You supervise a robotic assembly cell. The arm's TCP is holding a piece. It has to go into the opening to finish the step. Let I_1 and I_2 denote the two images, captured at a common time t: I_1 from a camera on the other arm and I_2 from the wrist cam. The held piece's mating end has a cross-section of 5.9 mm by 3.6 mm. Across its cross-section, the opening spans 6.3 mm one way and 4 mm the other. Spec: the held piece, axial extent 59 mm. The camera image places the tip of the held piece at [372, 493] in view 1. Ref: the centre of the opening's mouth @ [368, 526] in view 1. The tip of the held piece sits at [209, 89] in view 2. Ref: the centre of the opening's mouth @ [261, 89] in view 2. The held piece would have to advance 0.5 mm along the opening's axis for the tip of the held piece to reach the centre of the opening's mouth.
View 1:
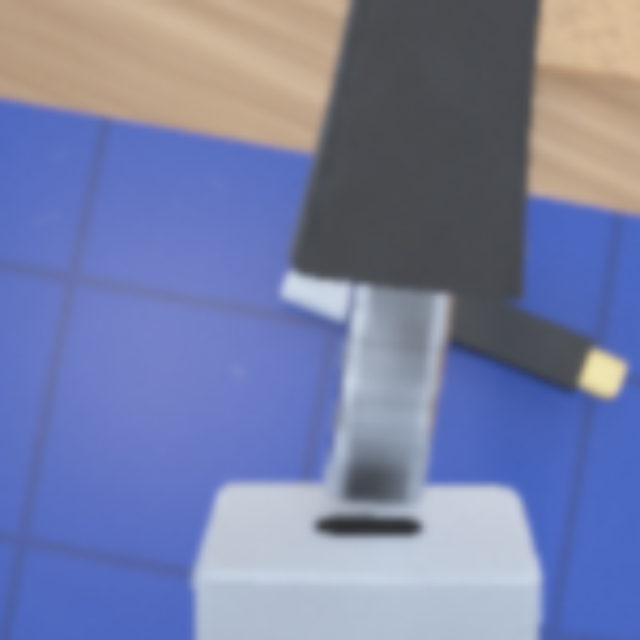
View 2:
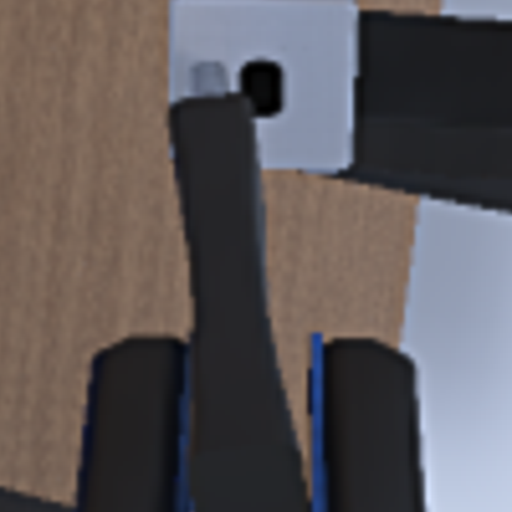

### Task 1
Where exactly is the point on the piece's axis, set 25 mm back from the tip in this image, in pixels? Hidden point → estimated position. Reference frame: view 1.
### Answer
[434, 75]
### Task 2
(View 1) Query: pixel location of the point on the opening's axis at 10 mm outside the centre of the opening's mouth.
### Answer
[370, 354]
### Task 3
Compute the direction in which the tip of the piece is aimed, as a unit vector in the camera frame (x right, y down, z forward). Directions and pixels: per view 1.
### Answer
[-0.15, 0.96, 0.25]
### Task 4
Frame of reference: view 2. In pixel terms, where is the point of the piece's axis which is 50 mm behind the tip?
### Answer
[244, 438]
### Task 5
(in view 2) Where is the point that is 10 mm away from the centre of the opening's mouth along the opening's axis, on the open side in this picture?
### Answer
[260, 156]
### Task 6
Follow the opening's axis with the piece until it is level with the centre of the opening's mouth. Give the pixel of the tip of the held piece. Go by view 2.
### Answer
[209, 86]
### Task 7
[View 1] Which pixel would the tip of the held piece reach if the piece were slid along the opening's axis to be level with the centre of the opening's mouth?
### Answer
[372, 501]
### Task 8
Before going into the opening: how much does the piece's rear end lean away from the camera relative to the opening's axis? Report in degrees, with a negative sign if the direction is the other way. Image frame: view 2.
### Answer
-7.0
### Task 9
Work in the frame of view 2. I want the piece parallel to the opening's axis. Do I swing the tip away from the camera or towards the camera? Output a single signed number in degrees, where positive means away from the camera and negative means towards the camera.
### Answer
-7.0
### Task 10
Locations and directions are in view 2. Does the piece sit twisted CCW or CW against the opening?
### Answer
It sits twisted 6.7° CCW.
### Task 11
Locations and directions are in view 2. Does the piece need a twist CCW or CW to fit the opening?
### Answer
It needs a 6.7° twist CW.
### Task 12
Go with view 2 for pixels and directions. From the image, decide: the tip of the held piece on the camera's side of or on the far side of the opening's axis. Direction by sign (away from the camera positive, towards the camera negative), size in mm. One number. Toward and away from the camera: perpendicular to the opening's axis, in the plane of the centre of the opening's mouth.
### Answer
-0.1
